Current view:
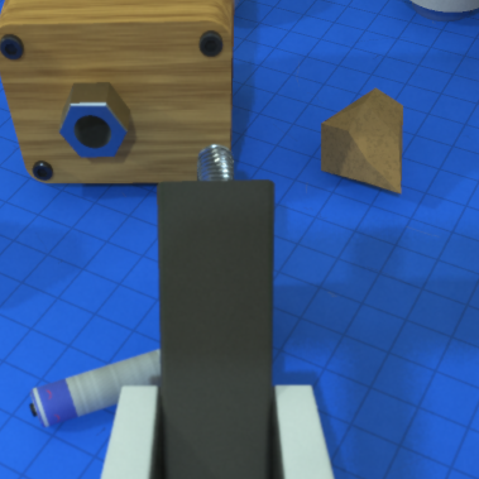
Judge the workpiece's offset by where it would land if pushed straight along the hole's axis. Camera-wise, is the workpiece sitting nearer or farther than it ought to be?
nearer
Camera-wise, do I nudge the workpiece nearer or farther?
farther
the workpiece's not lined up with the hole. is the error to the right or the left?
to the right
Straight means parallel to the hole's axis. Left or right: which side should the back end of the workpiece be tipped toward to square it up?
Left
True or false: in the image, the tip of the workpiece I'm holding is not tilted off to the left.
False
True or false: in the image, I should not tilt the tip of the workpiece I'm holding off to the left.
True
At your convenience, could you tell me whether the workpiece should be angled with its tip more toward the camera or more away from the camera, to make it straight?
Away
